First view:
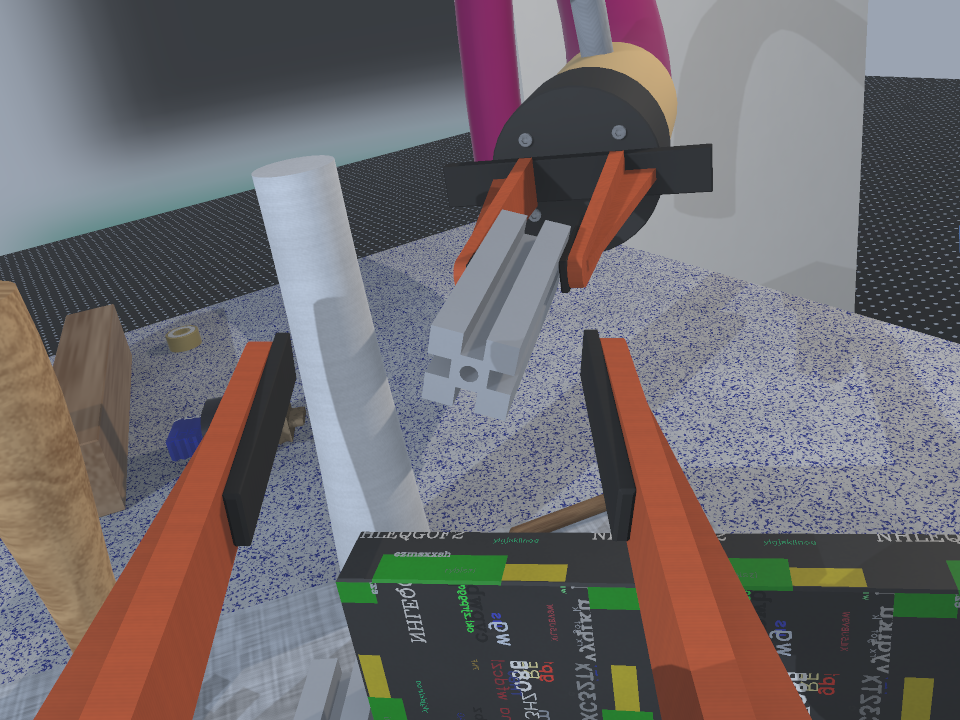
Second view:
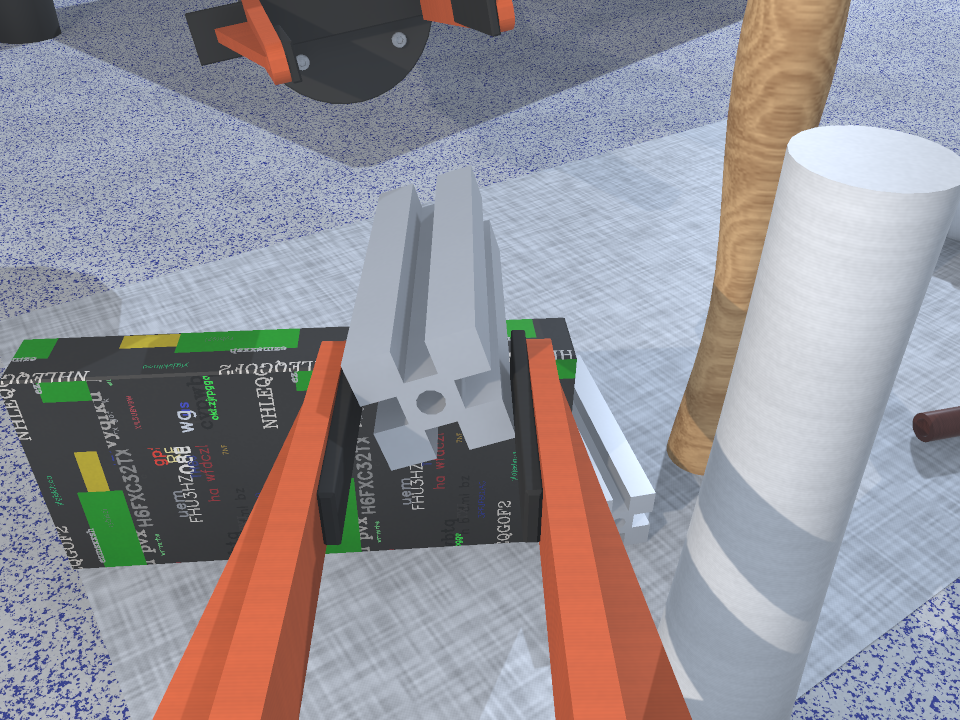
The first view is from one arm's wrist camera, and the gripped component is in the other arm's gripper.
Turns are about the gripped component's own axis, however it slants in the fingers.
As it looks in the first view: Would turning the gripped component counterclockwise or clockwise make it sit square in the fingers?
counterclockwise
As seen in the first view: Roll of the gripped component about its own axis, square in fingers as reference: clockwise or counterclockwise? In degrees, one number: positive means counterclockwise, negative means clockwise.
-18
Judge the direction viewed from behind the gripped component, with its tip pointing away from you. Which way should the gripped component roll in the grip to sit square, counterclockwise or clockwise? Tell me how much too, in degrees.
18° clockwise
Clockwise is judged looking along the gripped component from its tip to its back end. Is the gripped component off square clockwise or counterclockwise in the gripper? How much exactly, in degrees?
18° clockwise
